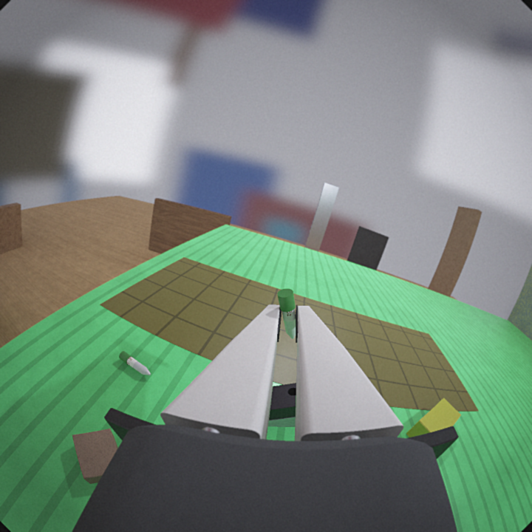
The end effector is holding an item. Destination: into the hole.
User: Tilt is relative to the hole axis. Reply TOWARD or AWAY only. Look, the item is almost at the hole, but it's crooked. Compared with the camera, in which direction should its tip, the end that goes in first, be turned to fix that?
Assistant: TOWARD

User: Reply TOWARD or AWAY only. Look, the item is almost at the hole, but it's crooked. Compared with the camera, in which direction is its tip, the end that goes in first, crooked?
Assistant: AWAY

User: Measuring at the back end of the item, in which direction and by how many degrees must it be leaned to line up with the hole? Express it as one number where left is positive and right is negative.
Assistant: -6°

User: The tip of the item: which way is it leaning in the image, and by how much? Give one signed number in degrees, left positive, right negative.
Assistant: -6°

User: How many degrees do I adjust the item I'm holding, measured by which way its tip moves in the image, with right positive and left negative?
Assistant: -6°
